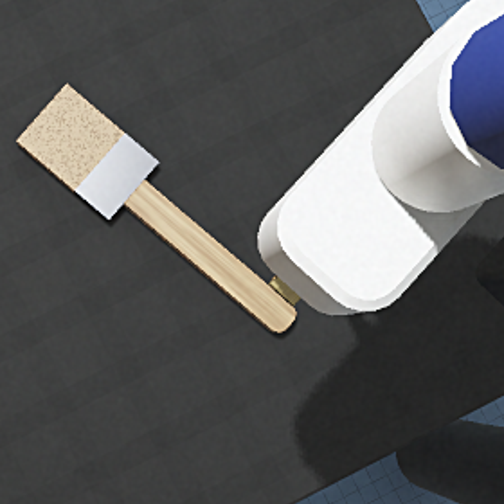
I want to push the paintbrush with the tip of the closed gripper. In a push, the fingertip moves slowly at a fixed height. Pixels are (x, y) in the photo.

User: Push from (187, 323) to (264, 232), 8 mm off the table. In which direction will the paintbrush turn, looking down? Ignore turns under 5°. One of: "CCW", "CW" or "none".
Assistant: CCW
